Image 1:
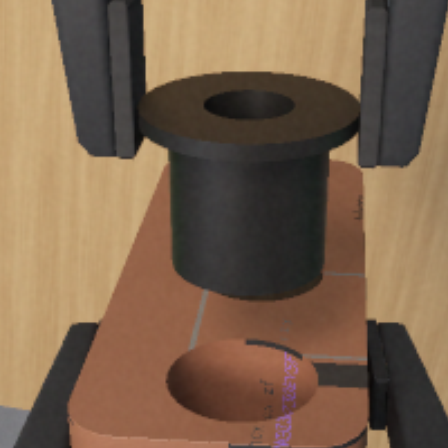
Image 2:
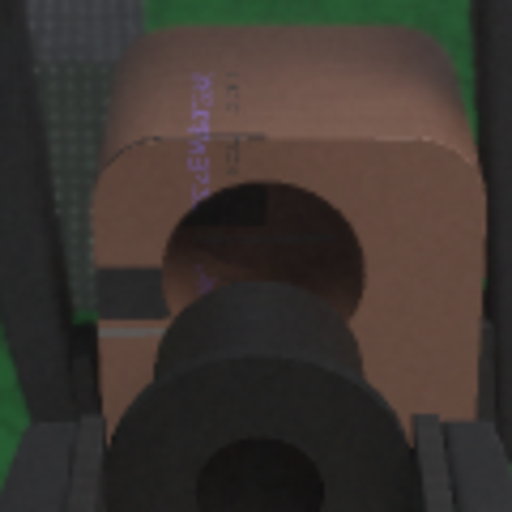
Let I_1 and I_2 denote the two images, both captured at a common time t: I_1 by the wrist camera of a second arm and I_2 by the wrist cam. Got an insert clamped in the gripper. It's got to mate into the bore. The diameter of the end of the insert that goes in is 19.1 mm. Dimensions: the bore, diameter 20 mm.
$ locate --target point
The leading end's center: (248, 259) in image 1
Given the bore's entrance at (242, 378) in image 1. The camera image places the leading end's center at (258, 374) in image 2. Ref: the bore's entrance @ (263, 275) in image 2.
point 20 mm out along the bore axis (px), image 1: (242, 241)
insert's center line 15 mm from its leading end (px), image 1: (249, 145)
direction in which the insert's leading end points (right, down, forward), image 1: [0.00, 0.87, 0.50]
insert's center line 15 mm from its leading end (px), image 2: (259, 460)
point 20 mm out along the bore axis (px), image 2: (264, 374)
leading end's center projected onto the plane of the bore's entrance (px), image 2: (258, 292)
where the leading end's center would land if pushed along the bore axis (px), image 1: (247, 370)
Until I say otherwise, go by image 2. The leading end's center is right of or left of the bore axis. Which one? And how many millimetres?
0.5 mm left
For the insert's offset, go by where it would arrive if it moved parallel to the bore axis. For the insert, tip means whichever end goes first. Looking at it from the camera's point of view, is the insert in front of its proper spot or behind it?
behind
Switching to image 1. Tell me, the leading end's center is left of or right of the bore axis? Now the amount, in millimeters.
0.7 mm right
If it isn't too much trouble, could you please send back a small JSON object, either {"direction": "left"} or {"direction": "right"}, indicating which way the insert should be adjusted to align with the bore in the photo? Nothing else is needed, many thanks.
{"direction": "left"}
